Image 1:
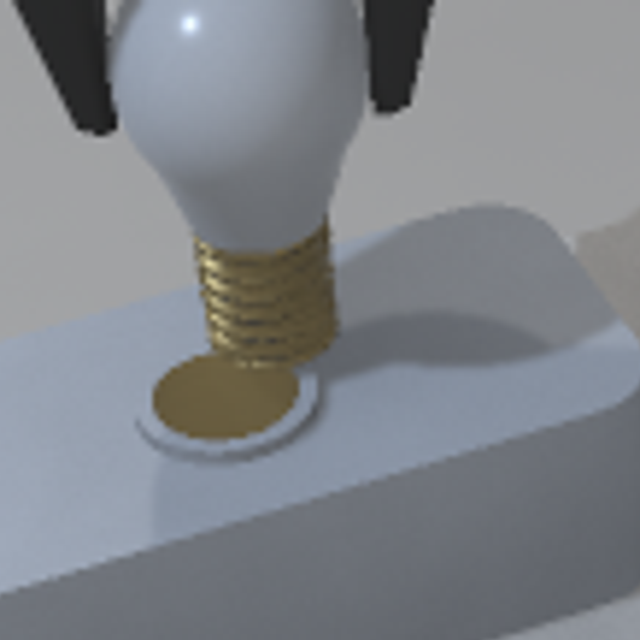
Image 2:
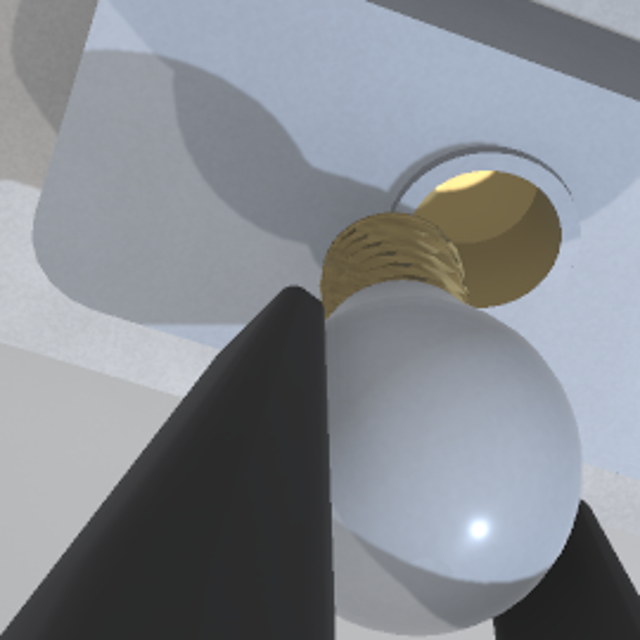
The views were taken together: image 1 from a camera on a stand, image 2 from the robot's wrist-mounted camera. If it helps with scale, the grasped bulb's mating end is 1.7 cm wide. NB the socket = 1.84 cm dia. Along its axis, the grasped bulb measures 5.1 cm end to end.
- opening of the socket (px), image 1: (225, 394)
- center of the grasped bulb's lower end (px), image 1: (274, 333)
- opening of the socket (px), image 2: (483, 241)
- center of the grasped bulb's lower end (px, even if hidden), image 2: (390, 272)
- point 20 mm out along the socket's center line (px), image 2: (507, 330)
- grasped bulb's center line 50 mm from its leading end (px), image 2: (424, 566)
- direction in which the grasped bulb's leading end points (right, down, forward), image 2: [0.00, -0.46, 0.89]
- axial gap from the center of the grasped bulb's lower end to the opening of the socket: 1.6 mm
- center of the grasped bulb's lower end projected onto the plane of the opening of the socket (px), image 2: (390, 265)
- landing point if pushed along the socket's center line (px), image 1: (275, 344)

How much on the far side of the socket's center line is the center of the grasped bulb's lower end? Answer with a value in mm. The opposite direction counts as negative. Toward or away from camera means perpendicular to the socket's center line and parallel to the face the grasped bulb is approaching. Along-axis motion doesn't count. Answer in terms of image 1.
9.1

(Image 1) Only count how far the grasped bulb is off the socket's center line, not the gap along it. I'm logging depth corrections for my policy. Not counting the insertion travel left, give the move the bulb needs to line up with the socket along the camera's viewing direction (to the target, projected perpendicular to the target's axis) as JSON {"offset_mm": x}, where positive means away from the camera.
{"offset_mm": -9.1}

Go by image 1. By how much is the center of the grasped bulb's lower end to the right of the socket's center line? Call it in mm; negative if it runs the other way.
7.0

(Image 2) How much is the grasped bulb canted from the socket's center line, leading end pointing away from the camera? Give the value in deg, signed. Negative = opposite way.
0.0
